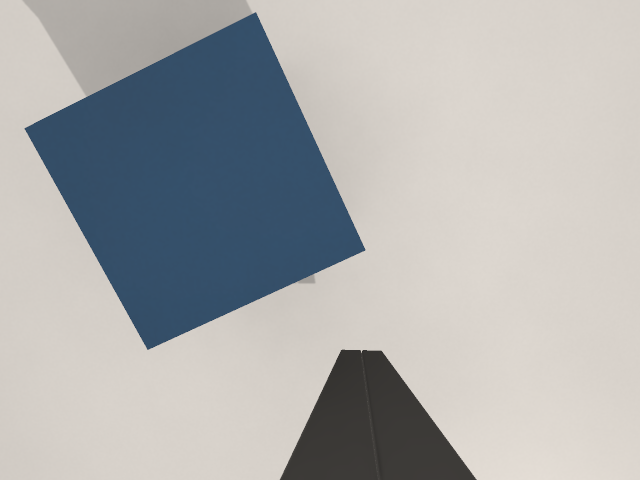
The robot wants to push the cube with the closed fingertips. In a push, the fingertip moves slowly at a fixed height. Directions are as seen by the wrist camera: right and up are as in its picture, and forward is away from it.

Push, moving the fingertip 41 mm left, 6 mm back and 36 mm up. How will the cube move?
It slides, and turns clockwise by about 45° (seen from above).

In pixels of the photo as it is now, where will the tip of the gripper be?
(160, 211)

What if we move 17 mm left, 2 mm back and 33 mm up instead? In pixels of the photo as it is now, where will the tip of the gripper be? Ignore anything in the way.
(280, 225)

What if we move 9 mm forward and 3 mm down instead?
(355, 379)
